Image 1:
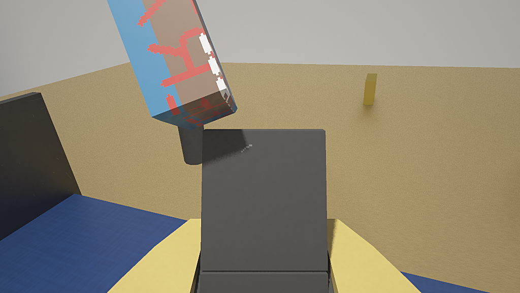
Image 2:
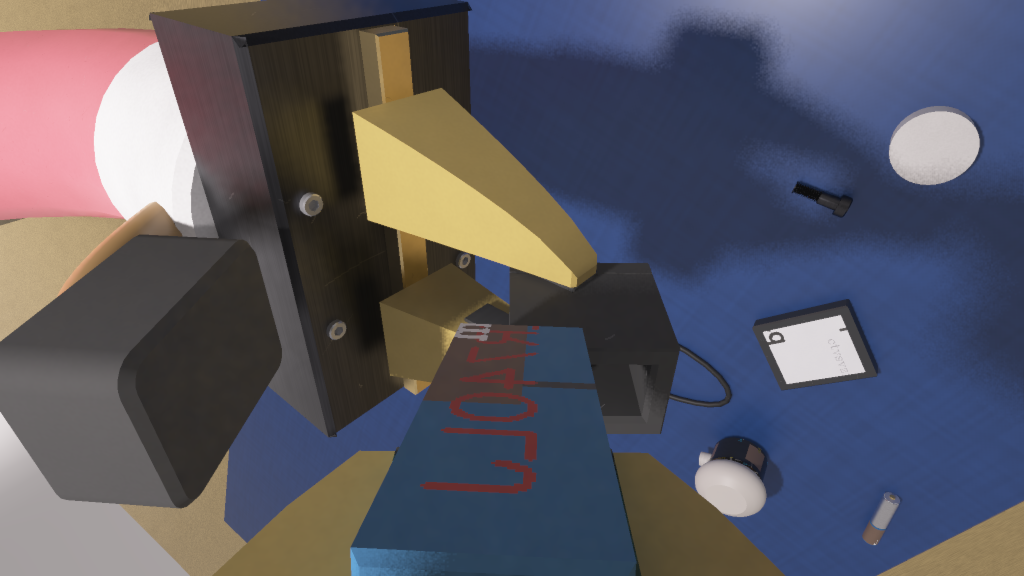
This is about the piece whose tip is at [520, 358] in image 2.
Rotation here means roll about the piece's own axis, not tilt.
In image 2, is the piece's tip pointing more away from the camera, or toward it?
Away
